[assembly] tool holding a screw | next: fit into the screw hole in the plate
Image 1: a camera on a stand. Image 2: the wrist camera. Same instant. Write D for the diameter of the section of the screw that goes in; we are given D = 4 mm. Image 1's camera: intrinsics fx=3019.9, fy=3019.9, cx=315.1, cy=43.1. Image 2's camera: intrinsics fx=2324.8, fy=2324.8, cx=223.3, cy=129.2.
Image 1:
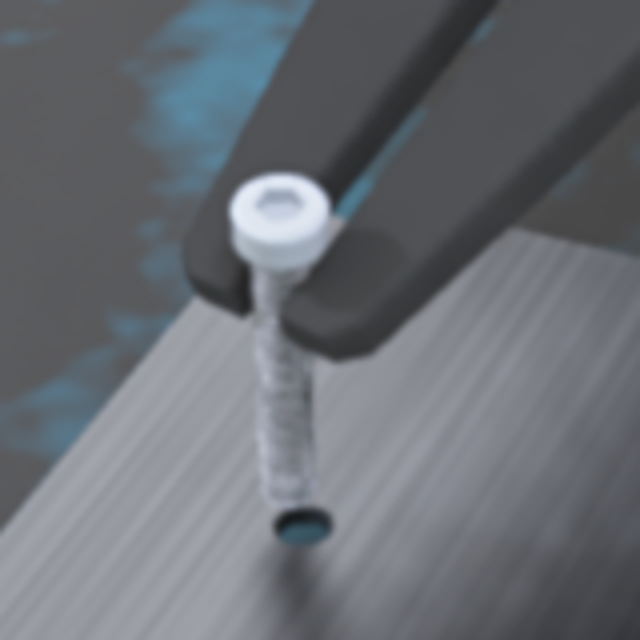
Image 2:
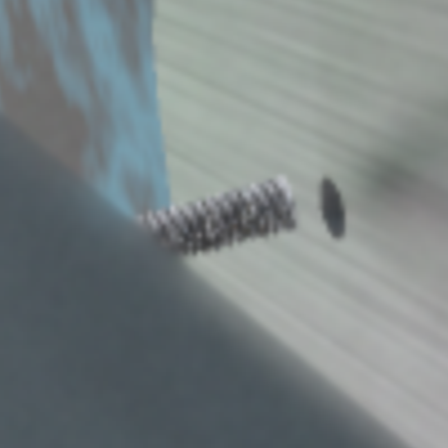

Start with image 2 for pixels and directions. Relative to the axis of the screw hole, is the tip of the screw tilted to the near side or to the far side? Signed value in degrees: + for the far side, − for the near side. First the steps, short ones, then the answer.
If it were straight, the screw would be seen about 71° from end-on
It's seen about 79° from end-on
Its rear end leans 79 - 71 = 8° to the far side, so its tip points to the near side
So: -8
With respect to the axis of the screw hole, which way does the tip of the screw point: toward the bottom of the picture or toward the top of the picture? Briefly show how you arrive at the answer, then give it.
Tip at [289, 202]
10 mm back along its center line: [150, 240]
If it were straight, that would be at [152, 232]
The difference has a component of 7.3 px toward the bottom of the picture
At about 14.79 px/mm, that's 7.3 / 14.79 = 0.5 mm
Its rear end leans asin(0.5 / 10) = 3° that way, so its tip points toward the top of the picture
So: Up
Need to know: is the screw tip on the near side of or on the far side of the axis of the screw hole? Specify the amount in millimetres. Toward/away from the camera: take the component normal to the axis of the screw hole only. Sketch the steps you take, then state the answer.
Image 2: tip at [289, 202], screw hole at [332, 208]
Image 1: tip at [288, 488], screw hole at [303, 525]
Let g be the gap along the axis, d the offset away from image 2's camera, and s the offset downward in image 2
s ≈ -1.0 mm
In image 2 it looks 2.8 mm out along the axis: 0.94 g + 0.35 d = 2.8
In image 1 it looks 2.7 mm out along the axis: 0.76 g - 0.64 d - 0.13 s = 2.7
Solving: g = 3.1 mm, d = -0.3 mm
So: 0.3 mm to the near side
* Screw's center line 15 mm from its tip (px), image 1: [284, 342]
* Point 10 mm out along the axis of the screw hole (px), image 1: [297, 415]
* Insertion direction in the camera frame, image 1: [0.04, 0.85, 0.53]
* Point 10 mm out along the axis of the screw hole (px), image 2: [197, 238]
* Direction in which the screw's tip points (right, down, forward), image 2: [0.95, -0.25, 0.16]
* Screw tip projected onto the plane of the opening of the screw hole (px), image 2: [330, 193]
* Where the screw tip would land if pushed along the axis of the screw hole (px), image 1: [290, 521]
